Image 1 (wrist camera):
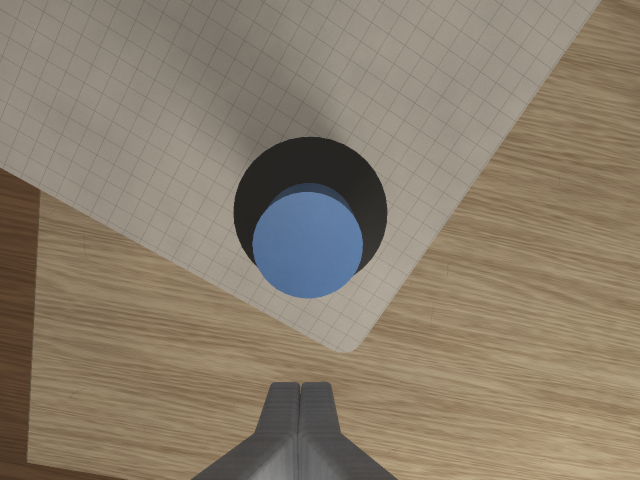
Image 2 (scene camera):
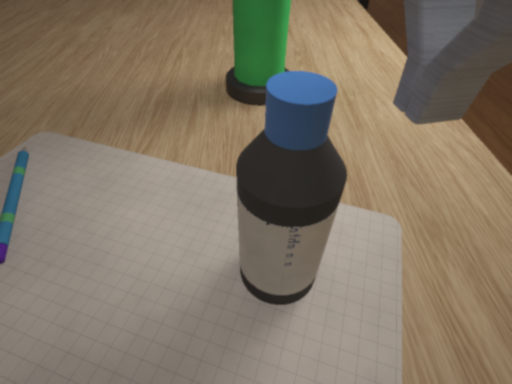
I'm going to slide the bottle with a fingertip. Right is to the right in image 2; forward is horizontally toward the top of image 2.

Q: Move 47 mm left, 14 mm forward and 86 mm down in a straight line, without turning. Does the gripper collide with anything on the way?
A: Yes.
